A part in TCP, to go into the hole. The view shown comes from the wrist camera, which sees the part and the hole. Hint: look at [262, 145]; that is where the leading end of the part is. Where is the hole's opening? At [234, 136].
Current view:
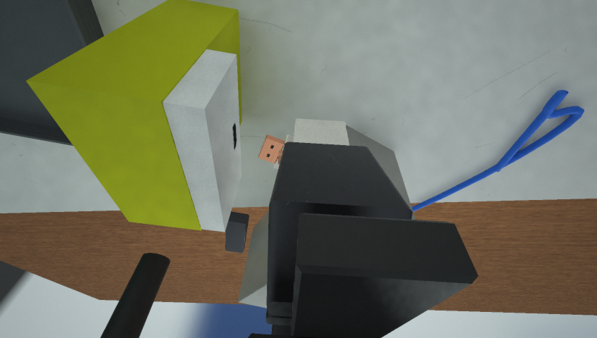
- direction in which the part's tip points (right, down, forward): [-0.92, -0.32, -0.23]
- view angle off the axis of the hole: 78°
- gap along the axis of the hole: 14.5 mm
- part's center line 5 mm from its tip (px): [272, 148]
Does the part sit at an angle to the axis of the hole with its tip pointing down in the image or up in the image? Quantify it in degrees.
up, 11°
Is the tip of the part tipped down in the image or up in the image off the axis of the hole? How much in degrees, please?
up, 11°
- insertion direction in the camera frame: [-0.99, -0.14, -0.07]
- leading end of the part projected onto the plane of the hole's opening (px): [232, 140]
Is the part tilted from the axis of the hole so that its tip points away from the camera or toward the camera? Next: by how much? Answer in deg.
toward, 9°
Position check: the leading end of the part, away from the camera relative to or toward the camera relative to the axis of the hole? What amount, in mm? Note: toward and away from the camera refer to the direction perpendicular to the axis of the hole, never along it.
Hard to tell from this view: probably between 7.0 mm toward and 3.0 mm away. A closer look or another angle would help.
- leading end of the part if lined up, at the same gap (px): [263, 140]
